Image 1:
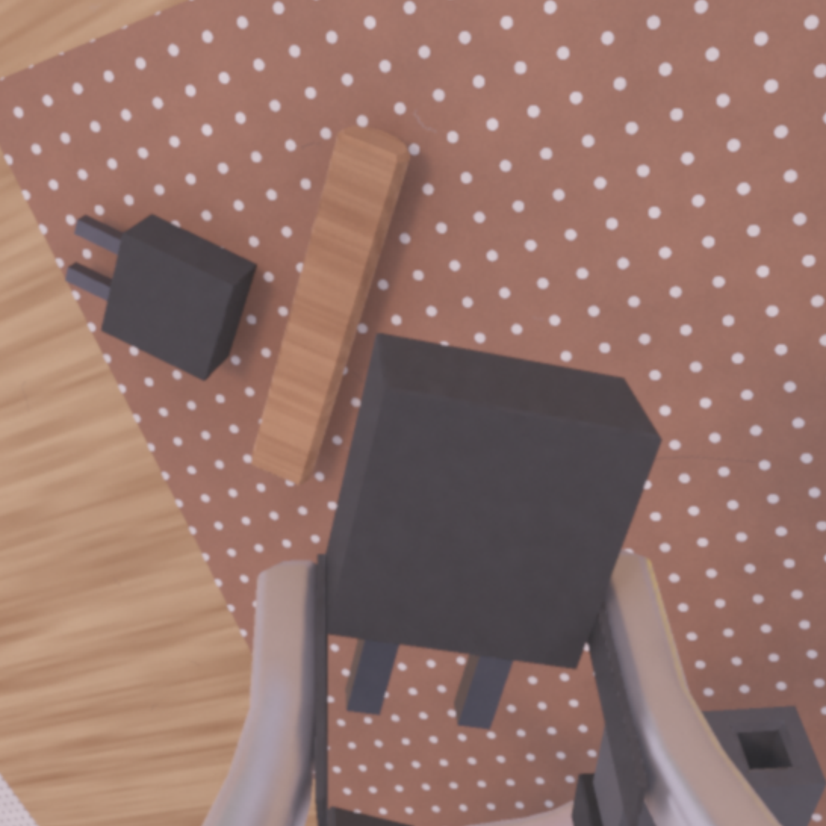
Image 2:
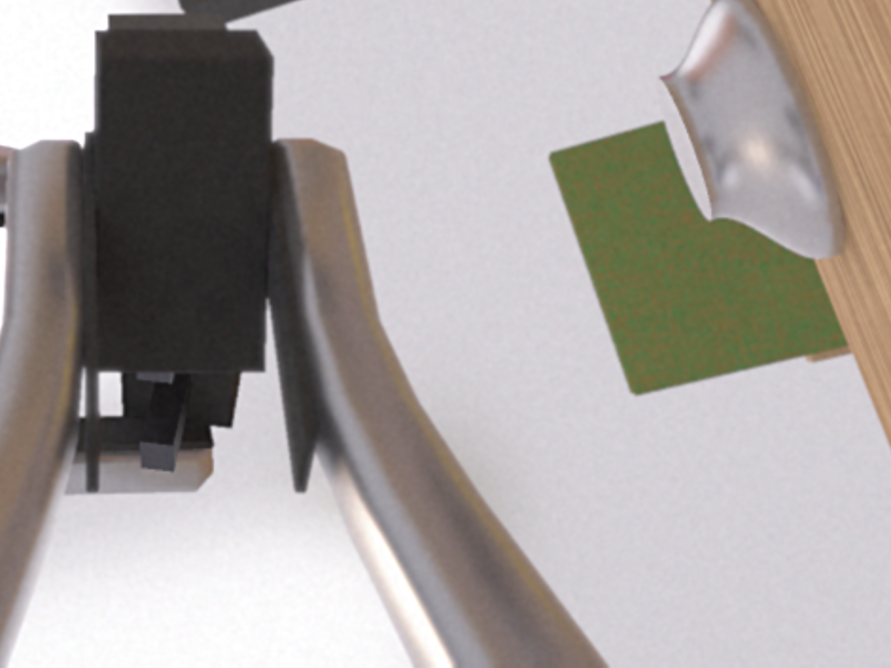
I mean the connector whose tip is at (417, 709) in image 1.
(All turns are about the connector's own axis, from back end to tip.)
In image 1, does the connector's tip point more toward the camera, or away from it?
Away

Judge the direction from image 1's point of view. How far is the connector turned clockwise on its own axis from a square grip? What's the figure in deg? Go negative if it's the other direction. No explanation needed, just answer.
-2

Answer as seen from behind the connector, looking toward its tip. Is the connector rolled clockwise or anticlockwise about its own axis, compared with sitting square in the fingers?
Anticlockwise

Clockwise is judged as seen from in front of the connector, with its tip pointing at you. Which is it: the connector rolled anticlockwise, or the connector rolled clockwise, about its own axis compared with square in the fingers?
Clockwise

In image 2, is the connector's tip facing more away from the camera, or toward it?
Toward
